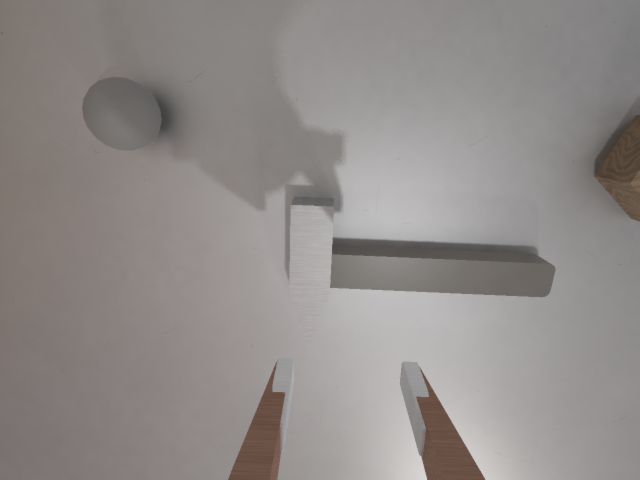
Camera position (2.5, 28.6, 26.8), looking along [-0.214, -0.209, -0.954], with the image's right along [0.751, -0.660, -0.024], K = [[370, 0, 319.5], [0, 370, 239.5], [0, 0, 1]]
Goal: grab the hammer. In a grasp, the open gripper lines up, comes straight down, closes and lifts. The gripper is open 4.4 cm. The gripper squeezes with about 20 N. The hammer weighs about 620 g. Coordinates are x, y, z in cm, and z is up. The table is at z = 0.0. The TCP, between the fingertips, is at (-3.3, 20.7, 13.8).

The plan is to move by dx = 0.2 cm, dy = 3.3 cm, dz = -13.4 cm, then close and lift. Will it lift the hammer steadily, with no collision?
Yes.

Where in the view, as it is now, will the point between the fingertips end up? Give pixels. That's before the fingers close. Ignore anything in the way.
(312, 225)

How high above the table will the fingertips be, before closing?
0.4 cm

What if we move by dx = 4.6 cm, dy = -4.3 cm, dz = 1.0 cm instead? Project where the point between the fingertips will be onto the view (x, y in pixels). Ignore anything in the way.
(511, 393)

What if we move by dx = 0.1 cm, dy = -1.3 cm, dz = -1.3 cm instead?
(365, 368)

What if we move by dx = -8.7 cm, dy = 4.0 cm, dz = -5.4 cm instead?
(183, 350)

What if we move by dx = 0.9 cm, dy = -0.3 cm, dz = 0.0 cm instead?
(368, 365)
